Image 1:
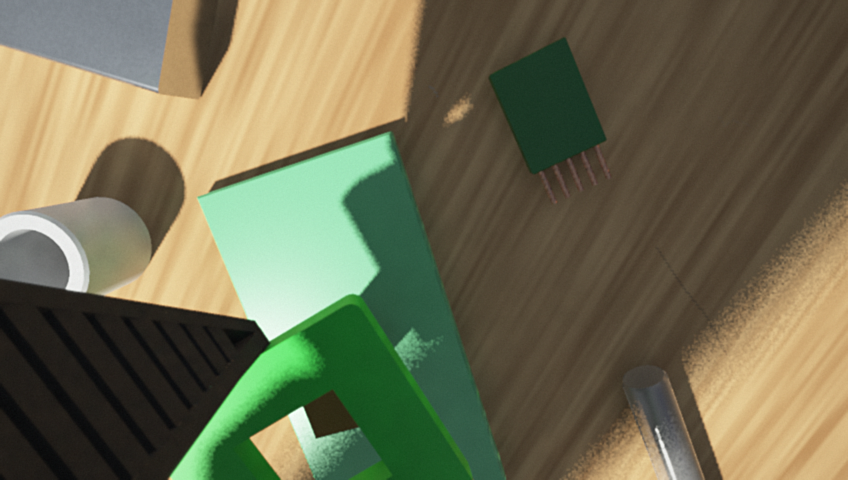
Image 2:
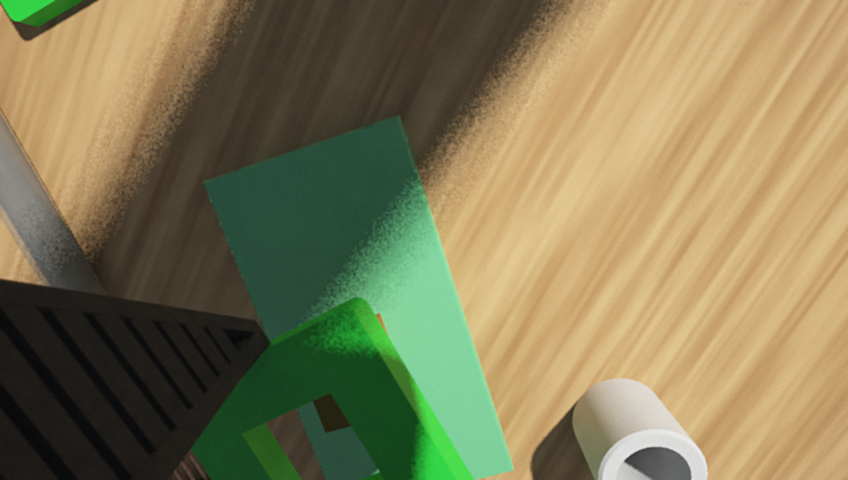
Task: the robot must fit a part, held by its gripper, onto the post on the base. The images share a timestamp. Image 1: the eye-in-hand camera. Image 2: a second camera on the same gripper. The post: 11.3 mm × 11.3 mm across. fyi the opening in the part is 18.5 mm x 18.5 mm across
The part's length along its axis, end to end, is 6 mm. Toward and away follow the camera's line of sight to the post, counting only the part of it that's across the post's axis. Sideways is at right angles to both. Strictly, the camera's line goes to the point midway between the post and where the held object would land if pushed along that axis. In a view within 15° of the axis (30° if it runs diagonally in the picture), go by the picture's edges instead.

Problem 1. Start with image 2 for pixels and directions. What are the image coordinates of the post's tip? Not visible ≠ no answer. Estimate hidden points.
(342, 401)
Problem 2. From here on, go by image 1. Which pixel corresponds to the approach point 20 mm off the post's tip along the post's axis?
(303, 477)
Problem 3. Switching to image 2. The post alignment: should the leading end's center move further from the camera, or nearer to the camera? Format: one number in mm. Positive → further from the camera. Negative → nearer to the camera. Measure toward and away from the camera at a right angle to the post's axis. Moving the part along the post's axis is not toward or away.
-0.5
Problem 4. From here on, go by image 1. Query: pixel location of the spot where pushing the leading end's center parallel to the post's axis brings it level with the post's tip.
(333, 405)
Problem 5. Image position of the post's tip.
(332, 407)
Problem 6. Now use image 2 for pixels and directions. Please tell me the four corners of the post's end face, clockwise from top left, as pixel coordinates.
(305, 383), (359, 368), (378, 418), (325, 433)
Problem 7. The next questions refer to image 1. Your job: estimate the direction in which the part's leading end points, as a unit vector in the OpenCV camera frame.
[-0.10, -0.19, 0.98]
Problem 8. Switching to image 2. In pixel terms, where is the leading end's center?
(327, 438)
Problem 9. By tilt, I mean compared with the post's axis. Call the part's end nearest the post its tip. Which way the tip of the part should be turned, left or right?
It should be turned to the left.
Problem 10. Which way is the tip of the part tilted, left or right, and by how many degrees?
Right, 7 degrees
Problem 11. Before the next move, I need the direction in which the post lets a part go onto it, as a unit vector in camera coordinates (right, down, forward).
[0.04, -0.21, 0.98]
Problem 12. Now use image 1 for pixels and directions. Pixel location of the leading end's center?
(318, 441)
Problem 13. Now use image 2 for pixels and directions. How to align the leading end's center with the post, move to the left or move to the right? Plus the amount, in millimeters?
0.0 mm
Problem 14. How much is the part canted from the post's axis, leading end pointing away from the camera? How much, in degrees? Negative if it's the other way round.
-4
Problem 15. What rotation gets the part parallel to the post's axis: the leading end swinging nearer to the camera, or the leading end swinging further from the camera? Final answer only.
further
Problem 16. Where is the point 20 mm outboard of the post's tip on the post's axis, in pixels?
(315, 469)
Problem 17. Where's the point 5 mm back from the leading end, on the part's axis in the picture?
(316, 457)
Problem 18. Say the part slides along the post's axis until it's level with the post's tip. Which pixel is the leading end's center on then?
(341, 403)
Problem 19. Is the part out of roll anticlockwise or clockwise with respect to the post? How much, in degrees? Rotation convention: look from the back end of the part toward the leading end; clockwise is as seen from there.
anticlockwise, 12 degrees
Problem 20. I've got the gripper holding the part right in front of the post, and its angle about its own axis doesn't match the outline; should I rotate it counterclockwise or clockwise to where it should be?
Rotate it 12° clockwise.
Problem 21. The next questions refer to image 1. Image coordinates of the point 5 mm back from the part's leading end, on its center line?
(315, 459)
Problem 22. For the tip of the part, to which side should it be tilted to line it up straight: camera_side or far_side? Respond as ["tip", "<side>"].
["tip", "camera_side"]
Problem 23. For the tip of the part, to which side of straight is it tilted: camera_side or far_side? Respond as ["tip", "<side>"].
["tip", "far_side"]
